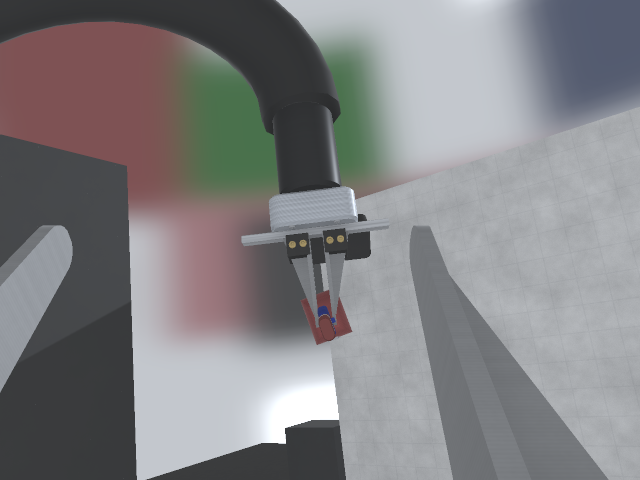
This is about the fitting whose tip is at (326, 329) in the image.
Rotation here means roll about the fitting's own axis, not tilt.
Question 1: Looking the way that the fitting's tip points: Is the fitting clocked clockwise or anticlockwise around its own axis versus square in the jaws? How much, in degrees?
clockwise, 13.5°
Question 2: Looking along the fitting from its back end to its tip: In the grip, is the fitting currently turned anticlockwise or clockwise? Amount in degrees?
clockwise, 13.5°
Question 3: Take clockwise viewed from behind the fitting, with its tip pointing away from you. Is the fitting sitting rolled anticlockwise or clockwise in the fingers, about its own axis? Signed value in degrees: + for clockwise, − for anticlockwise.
13.5
